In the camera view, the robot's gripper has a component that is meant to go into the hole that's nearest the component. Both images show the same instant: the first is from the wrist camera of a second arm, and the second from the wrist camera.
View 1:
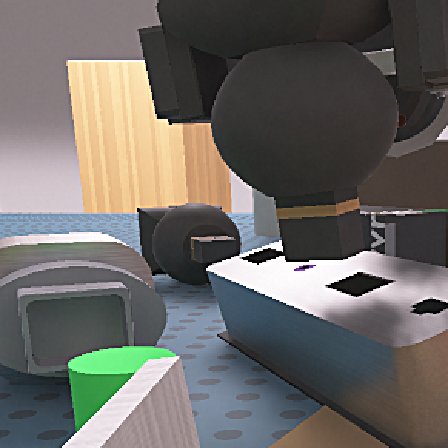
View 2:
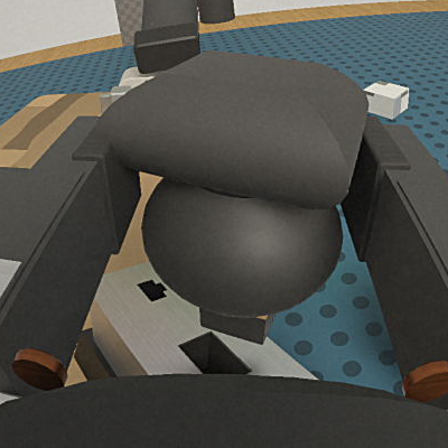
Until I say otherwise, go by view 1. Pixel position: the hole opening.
[358, 283]

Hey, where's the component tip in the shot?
[324, 256]

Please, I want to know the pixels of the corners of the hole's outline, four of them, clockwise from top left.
[325, 285], [359, 272], [393, 281], [356, 296]

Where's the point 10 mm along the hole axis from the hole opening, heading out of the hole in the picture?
[350, 254]

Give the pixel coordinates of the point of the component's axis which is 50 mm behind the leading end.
[299, 83]

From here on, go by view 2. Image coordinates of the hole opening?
[214, 358]

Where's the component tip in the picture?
[238, 322]

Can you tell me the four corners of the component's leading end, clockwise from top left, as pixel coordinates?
[217, 302], [273, 318], [261, 345], [202, 326]

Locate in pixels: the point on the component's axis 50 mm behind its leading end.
[242, 197]

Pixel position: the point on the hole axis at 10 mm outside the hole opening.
[216, 338]

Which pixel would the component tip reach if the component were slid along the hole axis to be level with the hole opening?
[234, 347]

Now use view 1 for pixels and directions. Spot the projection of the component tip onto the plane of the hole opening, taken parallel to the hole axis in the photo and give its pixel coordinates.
[334, 293]

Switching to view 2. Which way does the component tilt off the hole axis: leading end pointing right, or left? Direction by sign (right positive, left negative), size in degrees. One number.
4.7

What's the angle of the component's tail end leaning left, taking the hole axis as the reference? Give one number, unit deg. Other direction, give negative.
4.7

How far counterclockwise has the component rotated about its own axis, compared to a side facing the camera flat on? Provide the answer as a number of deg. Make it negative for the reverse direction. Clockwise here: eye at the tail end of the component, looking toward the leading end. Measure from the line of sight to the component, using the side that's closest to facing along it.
-19.3

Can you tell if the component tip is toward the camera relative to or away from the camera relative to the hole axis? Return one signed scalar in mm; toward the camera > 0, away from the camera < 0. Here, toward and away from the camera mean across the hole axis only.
-7

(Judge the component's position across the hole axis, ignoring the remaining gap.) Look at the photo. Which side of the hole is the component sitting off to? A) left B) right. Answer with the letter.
B

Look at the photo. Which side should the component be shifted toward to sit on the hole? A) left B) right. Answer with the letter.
A

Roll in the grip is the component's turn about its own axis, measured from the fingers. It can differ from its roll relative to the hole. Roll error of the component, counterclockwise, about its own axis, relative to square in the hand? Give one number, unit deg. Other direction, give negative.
-19.7

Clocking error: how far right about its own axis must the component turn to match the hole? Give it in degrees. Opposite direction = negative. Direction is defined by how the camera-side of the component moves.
-30.3

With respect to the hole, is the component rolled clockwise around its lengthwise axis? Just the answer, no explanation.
No

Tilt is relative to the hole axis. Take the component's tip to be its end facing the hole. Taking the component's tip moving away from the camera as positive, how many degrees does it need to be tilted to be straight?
-6.0°

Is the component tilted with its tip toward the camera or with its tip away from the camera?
It's tilted 6.0° with its tip away from the camera.
